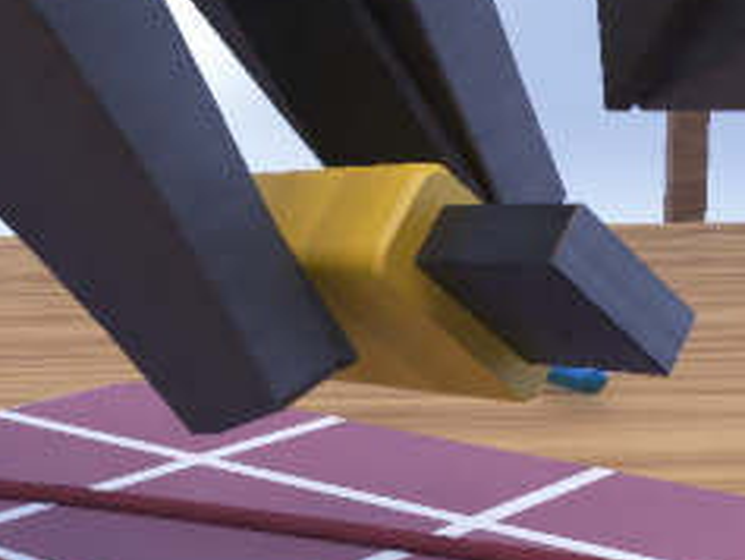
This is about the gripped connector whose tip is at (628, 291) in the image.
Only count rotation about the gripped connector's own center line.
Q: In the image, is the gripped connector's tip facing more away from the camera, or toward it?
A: Toward

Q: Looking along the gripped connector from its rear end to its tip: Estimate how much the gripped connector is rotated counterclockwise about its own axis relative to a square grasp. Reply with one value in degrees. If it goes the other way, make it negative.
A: -27.4
